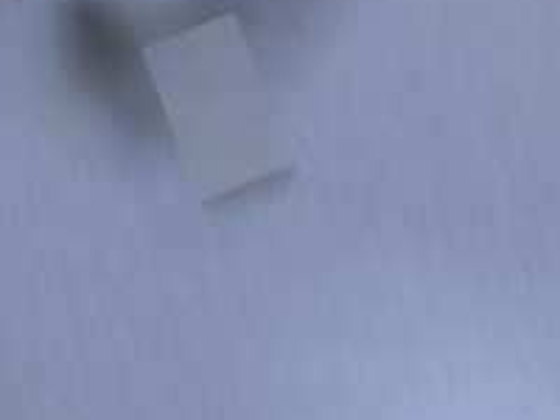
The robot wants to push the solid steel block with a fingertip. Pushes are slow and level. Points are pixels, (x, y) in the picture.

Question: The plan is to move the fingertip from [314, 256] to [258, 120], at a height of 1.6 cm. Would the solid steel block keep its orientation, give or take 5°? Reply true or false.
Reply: false
